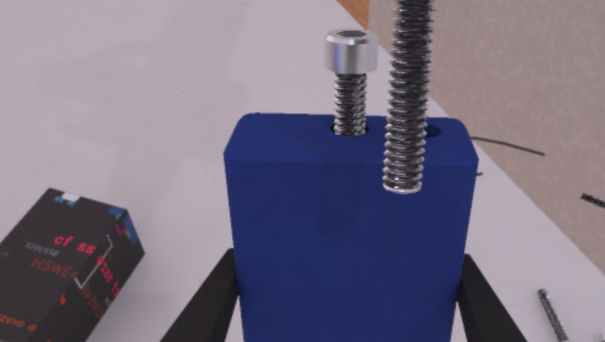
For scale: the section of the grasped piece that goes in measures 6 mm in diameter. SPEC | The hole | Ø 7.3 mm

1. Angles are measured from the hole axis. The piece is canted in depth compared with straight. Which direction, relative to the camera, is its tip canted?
Toward the camera
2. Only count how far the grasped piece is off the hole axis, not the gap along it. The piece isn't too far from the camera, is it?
No, it isn't.
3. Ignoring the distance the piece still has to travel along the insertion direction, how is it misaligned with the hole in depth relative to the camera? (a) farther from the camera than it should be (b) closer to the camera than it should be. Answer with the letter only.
b
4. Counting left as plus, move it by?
-2.5 mm
